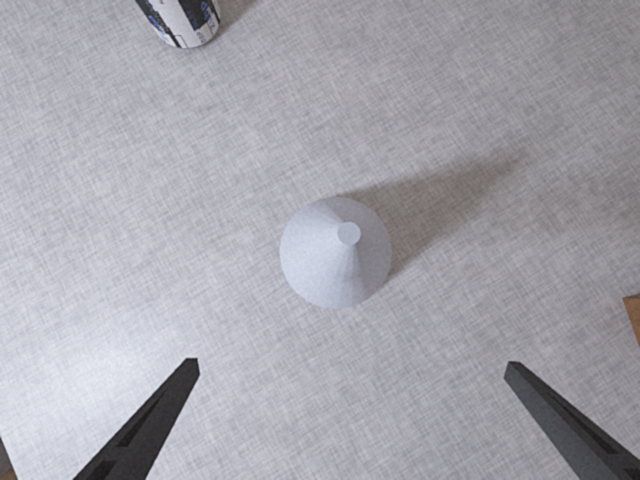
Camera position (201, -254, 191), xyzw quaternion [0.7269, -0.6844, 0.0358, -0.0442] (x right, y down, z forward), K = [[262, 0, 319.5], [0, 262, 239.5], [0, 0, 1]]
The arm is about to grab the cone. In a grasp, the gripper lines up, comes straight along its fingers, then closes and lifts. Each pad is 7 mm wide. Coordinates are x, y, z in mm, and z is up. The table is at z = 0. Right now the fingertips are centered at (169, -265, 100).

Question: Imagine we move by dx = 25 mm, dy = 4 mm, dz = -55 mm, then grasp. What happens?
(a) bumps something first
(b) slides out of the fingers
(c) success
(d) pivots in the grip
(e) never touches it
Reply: b

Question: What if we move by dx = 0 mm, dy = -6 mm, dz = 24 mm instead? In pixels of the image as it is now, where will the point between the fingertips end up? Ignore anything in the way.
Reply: (387, 406)

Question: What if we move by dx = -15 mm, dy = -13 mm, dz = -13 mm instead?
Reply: (381, 398)

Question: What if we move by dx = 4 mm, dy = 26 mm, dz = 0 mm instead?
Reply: (273, 348)

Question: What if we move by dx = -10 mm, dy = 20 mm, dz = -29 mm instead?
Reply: (298, 364)
